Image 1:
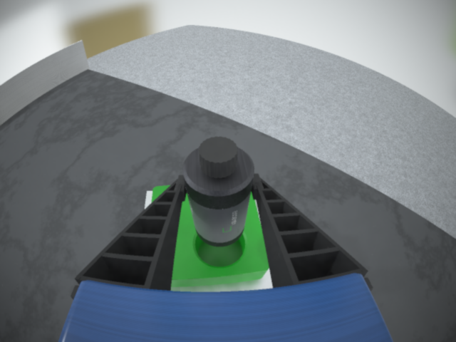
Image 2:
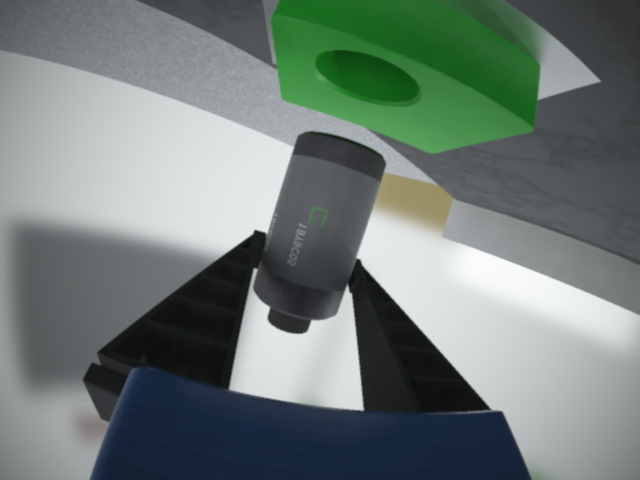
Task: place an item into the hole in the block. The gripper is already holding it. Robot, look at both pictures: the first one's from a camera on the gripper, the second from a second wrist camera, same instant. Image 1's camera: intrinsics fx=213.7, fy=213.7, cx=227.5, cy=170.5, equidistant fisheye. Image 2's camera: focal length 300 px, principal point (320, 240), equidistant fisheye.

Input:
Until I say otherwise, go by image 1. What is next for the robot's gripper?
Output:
It's lined up and straight, so push it straight in.
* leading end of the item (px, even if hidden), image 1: (219, 225)
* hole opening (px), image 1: (220, 242)
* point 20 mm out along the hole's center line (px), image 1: (219, 233)
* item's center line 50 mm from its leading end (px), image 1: (218, 190)
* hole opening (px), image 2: (365, 81)
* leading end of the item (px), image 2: (343, 146)
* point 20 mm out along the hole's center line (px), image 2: (352, 119)
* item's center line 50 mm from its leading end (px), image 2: (310, 251)
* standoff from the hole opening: 33 mm
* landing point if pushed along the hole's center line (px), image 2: (363, 82)
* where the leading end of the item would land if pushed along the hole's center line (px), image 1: (220, 240)
